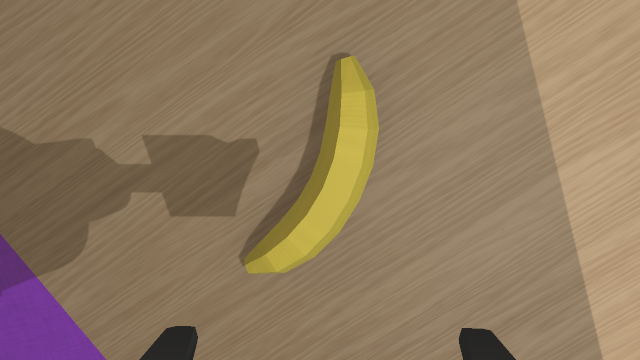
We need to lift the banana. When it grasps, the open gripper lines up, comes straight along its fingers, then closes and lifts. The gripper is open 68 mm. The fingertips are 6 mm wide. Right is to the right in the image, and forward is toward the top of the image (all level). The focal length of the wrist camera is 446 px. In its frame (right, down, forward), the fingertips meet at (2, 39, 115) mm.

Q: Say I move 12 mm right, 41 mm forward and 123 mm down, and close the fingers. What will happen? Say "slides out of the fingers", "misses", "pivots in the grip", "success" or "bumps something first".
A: success

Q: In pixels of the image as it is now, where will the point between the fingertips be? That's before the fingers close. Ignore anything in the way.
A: (351, 130)

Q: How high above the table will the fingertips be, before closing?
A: 9 mm

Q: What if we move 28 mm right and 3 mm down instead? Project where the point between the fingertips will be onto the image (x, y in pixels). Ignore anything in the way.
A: (436, 327)

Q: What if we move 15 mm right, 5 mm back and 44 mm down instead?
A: (371, 279)

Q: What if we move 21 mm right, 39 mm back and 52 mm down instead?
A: (381, 354)
